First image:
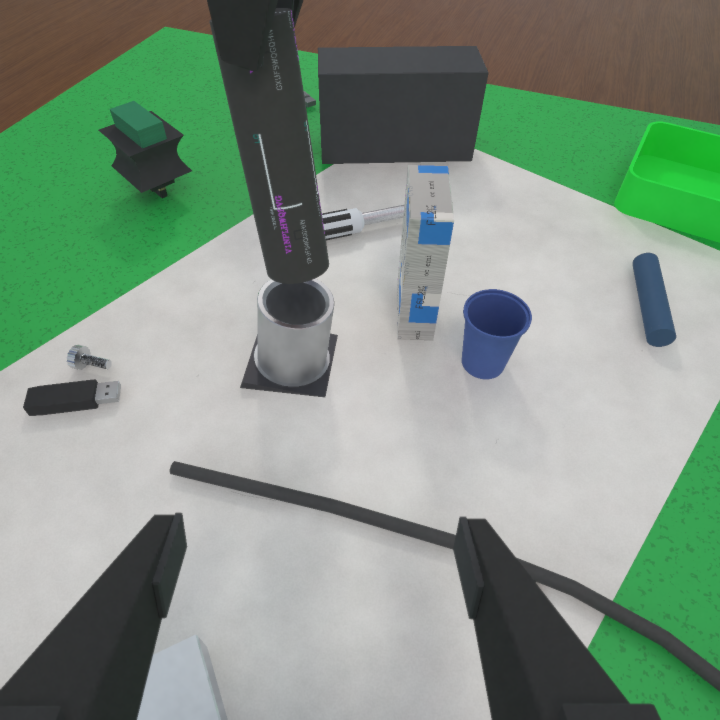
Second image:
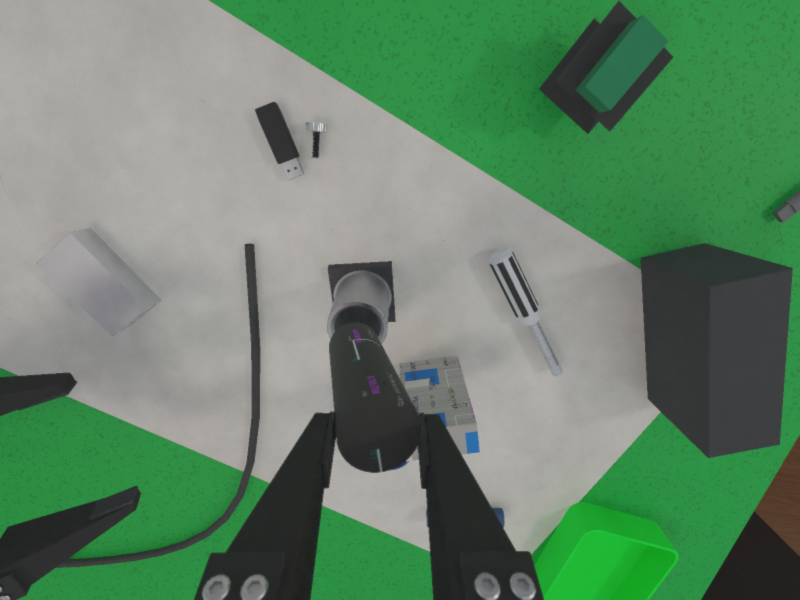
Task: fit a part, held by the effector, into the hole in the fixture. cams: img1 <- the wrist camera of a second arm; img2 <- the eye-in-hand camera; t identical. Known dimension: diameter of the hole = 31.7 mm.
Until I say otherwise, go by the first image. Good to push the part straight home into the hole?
No. Swing the part's tail end 13° to the right and 14° nearer to the camera, pivoting on its tip. Then slide it straight in.
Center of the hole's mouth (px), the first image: [296, 299]
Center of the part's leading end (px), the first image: [298, 267]
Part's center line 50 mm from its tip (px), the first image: [279, 168]
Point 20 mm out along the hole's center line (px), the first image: [298, 272]
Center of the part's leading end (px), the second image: [354, 347]
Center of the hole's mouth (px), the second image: [357, 328]
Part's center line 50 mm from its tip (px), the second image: [362, 375]
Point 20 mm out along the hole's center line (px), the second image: [354, 344]
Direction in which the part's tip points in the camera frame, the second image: [-0.20, -0.17, 0.96]
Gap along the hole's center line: 23 mm
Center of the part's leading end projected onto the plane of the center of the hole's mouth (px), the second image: [357, 328]
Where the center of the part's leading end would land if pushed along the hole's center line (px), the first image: [295, 299]
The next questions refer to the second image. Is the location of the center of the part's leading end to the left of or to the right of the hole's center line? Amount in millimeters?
0 mm
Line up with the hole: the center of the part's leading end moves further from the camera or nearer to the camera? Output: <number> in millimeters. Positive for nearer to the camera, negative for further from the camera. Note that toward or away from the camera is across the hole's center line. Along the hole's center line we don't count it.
0
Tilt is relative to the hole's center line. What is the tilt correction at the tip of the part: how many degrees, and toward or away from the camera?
18° toward the camera
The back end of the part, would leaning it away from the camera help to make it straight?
Yes
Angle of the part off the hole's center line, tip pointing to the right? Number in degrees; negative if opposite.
-8
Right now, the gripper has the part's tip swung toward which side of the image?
Left
